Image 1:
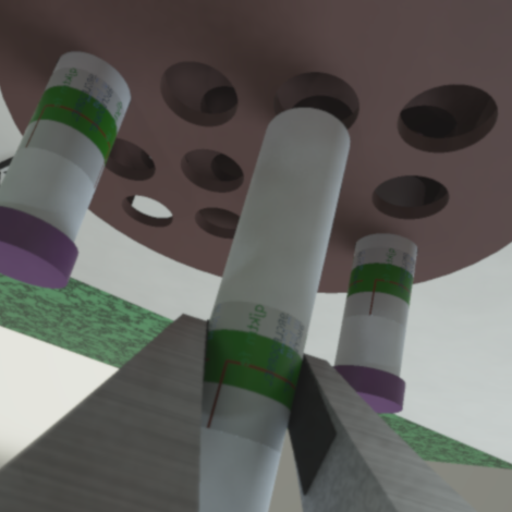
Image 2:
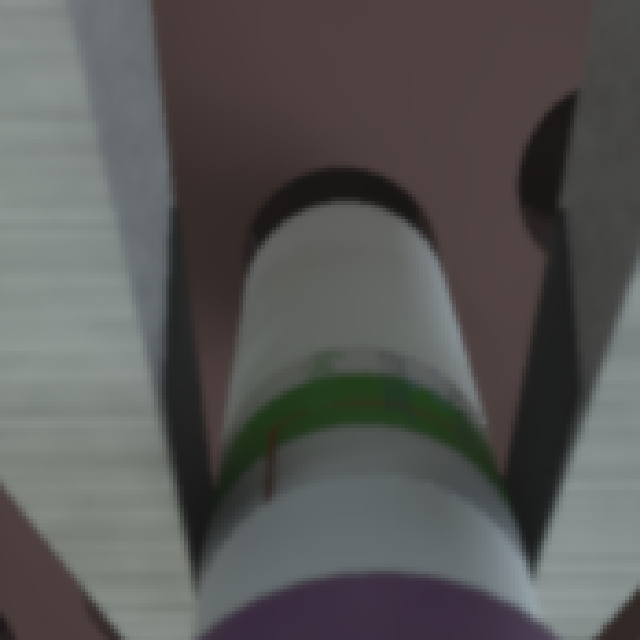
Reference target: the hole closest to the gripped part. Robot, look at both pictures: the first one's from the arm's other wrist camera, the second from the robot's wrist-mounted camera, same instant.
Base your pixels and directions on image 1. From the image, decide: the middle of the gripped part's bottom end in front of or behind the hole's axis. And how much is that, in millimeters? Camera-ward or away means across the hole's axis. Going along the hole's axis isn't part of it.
1.9 mm behind
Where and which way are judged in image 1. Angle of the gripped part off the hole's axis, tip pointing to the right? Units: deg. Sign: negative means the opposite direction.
1
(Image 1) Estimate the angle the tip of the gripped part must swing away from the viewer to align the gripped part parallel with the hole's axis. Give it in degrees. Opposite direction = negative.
-1
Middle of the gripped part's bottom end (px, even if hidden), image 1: (307, 138)
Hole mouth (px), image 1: (315, 108)
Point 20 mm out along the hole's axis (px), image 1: (303, 159)
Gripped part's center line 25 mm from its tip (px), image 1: (290, 205)
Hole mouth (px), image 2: (341, 266)
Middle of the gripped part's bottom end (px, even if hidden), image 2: (345, 302)
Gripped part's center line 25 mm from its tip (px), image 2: (349, 359)
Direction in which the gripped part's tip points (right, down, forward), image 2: [-0.02, -0.46, 0.89]
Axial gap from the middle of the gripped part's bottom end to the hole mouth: 10.4 mm
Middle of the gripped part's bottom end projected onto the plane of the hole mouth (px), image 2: (342, 280)
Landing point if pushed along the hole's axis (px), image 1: (313, 112)
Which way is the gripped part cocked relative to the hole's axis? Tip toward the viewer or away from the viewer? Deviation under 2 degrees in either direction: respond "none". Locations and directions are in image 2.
none
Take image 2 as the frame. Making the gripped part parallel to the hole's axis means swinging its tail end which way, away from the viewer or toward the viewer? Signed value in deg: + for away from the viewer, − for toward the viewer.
1
